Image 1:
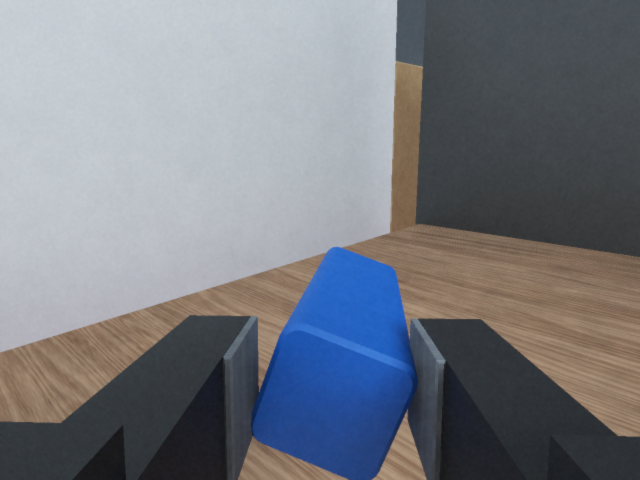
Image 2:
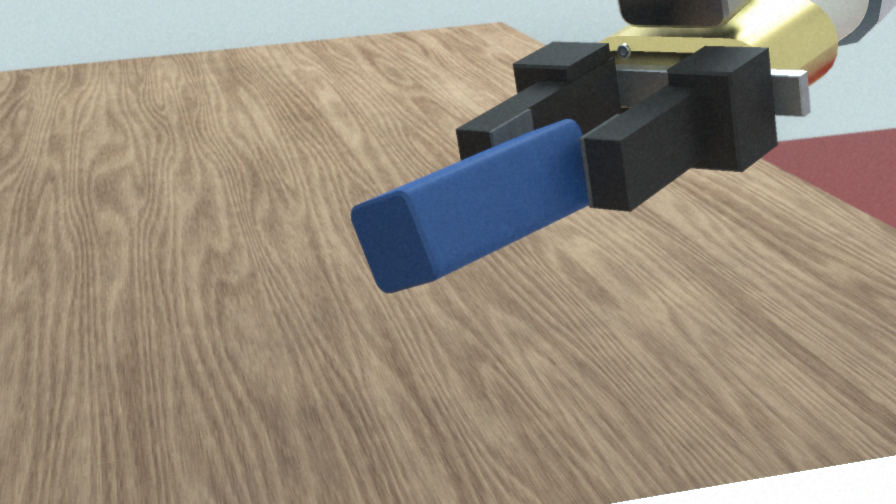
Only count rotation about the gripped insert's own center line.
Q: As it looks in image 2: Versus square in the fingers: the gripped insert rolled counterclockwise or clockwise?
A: counterclockwise
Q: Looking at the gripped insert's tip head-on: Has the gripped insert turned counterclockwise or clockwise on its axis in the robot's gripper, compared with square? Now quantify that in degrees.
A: counterclockwise, 20°
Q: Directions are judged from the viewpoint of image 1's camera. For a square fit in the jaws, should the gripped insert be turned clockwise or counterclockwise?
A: counterclockwise
